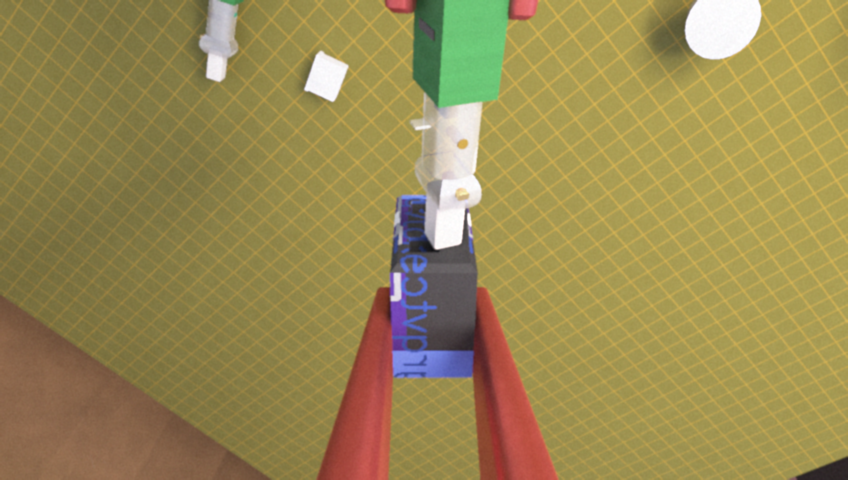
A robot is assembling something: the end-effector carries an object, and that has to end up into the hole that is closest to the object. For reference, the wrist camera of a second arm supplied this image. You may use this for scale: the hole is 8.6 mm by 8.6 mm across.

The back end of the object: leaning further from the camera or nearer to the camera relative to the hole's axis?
nearer
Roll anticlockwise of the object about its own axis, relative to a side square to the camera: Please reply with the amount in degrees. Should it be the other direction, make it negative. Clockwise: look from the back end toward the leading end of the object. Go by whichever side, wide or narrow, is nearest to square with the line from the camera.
25
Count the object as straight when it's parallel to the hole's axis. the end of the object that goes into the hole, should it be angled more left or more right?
right
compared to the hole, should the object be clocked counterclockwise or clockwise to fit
clockwise
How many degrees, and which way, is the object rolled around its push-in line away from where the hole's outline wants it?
21° counterclockwise.
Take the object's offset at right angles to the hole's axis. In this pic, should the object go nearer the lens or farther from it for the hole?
Nearer
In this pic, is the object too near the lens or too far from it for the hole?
Too far
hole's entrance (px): [424, 244]
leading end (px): [442, 238]
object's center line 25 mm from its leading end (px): [448, 163]
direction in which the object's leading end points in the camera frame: [-0.04, 0.78, 0.63]
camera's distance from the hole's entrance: 16.6 cm
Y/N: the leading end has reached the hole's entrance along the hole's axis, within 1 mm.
yes
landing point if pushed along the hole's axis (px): [442, 240]
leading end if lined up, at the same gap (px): [424, 241]
